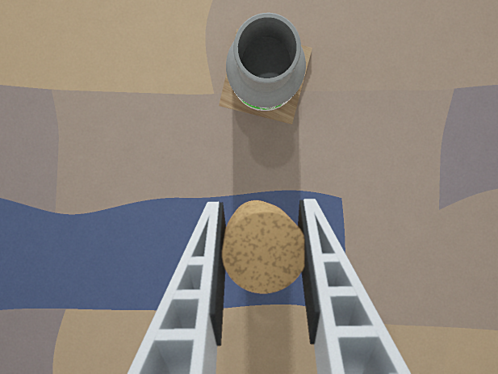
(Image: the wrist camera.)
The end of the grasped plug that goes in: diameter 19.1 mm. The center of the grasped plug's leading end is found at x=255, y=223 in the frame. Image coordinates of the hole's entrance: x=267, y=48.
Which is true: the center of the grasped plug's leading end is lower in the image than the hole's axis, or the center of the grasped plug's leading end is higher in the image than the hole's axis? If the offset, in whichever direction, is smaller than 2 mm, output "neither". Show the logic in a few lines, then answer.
Leading end at x=255, y=223, hole at x=267, y=48
Gap along the axis ≈ 18.6 mm
Pushed straight in, it lands at x=256, y=210
Its miss has a component of 162.6 px down in the image
Scale that way ≈ 2.92 px/mm
Offset = 162.6 / 2.92 = 55.7 mm
Answer: lower

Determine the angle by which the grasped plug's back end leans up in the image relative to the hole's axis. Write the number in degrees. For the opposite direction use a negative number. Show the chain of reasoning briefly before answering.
Leading end at x=255, y=223
20 mm back along its center line: x=262, y=244
If it were straight, that would be at x=254, y=243
The difference has a component of 1.3 px down in the image
At about 3.81 px/mm, that's 1.3 / 3.81 = 0.3 mm
Its back end leans asin(0.3 / 20) = 1° that way, so its leading end points up in the image
Answer: -1

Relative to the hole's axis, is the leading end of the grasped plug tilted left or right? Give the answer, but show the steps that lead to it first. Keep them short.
Leading end at x=255, y=223
20 mm back along its center line: x=262, y=244
If it were straight, that would be at x=254, y=243
The difference has a component of 7.8 px right
At about 3.94 px/mm, that's 7.8 / 3.94 = 2.0 mm
Its back end leans asin(2.0 / 20) = 6° that way, so its leading end points left
Answer: left

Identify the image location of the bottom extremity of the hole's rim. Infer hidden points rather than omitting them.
x=267, y=78

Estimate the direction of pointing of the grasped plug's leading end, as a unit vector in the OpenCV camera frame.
[-0.07, -0.15, 0.99]
